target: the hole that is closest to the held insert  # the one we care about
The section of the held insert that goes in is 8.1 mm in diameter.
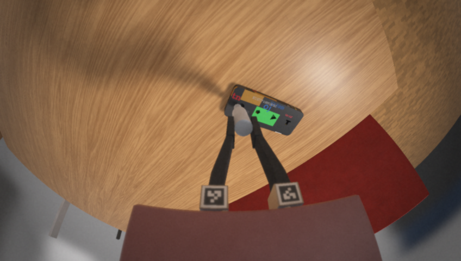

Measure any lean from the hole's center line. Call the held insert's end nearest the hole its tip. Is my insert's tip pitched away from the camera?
Yes.
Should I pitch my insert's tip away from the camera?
No.
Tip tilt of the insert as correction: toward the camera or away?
As correction, the tip should be tilted 15° toward the camera.
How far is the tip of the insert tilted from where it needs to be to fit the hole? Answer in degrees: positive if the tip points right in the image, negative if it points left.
-3°
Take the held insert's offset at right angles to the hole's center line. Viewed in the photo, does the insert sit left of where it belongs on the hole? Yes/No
Yes
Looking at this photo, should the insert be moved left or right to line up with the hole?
It should be moved right.
